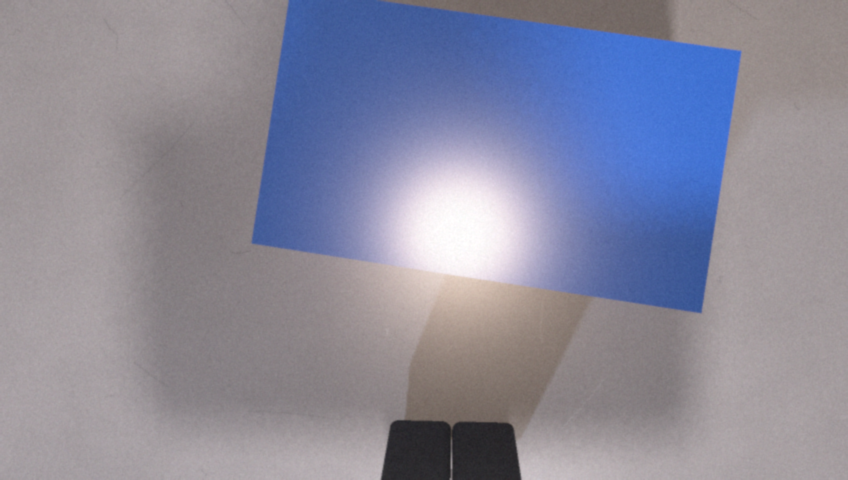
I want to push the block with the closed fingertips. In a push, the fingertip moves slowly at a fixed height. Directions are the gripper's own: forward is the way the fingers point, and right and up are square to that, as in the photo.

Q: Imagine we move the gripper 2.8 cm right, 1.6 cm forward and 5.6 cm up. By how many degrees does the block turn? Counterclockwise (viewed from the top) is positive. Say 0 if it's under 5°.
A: 27

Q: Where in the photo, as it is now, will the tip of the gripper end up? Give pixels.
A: (577, 191)
